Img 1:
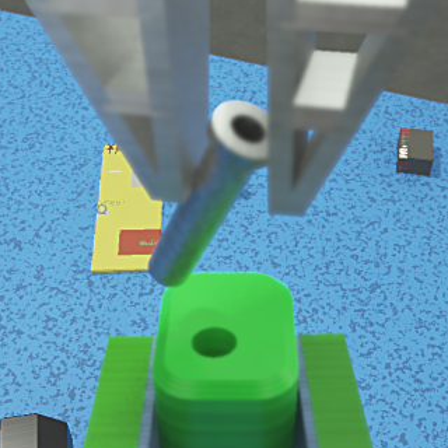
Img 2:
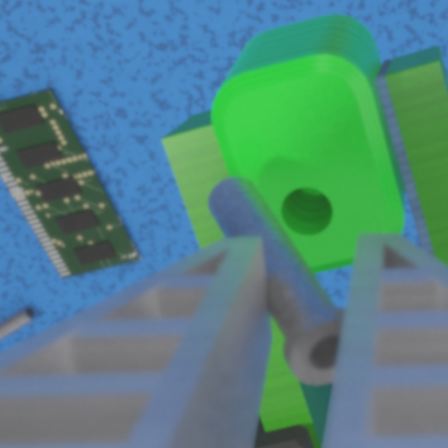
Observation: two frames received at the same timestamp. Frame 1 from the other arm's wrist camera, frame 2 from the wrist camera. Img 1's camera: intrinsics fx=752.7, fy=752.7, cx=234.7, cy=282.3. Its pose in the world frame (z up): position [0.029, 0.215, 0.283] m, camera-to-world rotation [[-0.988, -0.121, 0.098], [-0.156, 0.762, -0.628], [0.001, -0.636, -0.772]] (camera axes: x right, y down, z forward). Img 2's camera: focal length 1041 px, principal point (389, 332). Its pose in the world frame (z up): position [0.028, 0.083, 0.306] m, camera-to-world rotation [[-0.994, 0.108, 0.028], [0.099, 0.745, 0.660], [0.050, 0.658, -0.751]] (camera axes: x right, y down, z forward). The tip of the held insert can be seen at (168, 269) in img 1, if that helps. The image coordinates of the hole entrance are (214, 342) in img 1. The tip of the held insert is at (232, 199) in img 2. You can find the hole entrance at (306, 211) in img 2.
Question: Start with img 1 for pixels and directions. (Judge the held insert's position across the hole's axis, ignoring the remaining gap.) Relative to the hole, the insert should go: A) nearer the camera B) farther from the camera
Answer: A

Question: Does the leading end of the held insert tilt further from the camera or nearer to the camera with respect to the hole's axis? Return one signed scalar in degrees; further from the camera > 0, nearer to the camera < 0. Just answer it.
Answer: 21

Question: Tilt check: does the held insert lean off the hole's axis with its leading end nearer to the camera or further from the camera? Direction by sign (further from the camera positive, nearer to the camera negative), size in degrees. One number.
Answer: 21

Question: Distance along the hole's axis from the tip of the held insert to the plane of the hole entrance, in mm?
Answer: 7.8 mm

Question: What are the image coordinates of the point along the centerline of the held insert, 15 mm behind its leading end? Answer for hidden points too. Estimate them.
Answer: (204, 205)

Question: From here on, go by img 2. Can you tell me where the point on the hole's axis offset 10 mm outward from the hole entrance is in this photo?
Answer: (299, 243)

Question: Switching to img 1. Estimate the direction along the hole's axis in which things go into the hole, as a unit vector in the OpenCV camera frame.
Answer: [0.01, 0.80, 0.60]

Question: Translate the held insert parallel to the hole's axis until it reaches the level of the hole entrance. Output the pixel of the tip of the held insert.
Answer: (171, 312)

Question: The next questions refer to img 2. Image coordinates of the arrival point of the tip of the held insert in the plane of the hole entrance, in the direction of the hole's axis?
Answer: (242, 176)

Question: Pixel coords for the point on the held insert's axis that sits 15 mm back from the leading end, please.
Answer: (278, 271)

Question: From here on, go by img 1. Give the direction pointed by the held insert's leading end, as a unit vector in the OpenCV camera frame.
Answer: [-0.37, 0.51, 0.78]

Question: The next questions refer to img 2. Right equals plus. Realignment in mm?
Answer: 8.8 mm

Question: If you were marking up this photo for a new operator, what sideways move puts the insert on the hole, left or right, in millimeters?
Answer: Right, 8.8 mm

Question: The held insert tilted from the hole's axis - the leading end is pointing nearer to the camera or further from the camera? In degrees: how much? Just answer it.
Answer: 3° nearer

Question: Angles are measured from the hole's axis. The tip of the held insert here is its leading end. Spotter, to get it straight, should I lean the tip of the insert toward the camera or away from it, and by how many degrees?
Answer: Away from the camera, 3°
